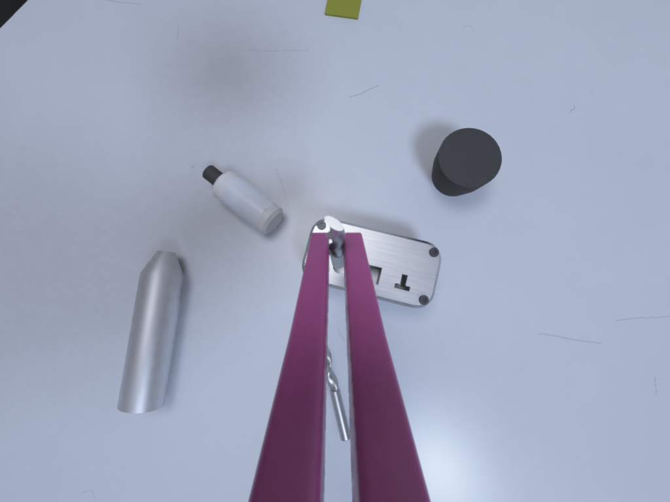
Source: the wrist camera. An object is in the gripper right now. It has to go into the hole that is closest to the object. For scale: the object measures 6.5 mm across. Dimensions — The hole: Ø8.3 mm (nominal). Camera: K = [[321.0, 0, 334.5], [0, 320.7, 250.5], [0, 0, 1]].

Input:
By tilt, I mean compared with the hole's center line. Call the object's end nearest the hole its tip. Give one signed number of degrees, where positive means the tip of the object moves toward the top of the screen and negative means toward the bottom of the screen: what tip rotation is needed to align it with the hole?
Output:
5
